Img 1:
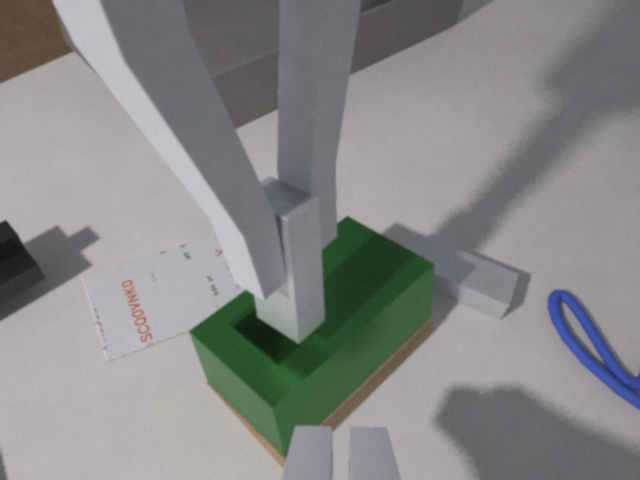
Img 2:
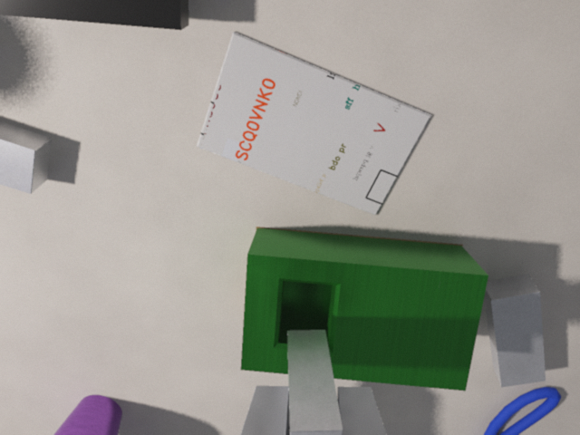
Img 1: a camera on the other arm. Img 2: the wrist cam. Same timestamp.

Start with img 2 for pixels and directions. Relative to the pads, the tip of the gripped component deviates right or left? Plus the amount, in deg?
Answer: 3 degrees left

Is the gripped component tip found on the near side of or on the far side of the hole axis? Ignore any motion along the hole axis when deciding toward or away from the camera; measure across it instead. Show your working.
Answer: Img 2: tip at [306, 354], hole at [306, 316]
Img 1: tip at [291, 319], hole at [274, 325]
Let g be the gap along the axis, d the offset away from img 2's camera, and s the offset to the right in img 2
s ≈ 0.3 mm
In img 2 it looks 12.0 mm out along the axis: 0.45 g + 0.89 d = 12.0
In img 1 it looks 0.8 mm out along the axis: 0.65 g - 0.62 d + 0.45 s = 0.8
Solving: g = 9.4 mm, d = 8.7 mm
So: far side

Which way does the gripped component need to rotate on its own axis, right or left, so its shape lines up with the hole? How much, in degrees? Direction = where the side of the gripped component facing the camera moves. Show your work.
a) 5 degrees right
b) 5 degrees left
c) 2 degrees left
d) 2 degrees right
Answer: Across its tip, its midline runs from [287, 354] to [325, 353]
Matched to the hole, that would run from [287, 353] to [325, 355]
So it's rolled about 5° left
So: a

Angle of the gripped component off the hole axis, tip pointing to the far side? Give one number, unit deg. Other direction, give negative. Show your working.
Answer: Tip at [306, 354]
30 mm back along its center line: [312, 414]
If it were straight, that would be at [305, 413]
The difference has a component of 0.7 px to the far side
At about 3.21 px/mm, that's 0.7 / 3.21 = 0.2 mm
Its back end leans asin(0.2 / 30) = 0° that way
So: 0
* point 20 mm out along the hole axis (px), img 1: [266, 284]
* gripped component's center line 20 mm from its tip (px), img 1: [286, 272]
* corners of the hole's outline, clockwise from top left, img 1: [232, 323], [272, 293], [318, 327], [278, 361]
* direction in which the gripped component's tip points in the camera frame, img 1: [0.04, 0.77, 0.63]
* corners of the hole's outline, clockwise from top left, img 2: [282, 282], [336, 287], [329, 349], [277, 345]
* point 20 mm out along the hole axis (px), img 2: [305, 347]
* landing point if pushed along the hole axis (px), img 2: [306, 339]
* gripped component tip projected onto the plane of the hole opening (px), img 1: [294, 337]

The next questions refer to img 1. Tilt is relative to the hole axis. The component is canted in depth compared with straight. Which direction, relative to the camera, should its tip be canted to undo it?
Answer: Away from the camera

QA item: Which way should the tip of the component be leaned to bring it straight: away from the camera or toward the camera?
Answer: The tip should be leaned 2° away from the camera.

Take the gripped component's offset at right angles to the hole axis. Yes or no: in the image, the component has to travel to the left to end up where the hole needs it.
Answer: Yes

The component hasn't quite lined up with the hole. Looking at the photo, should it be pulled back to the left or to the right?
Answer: It should be pulled back to the left.

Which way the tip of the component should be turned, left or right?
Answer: It should be turned to the right.
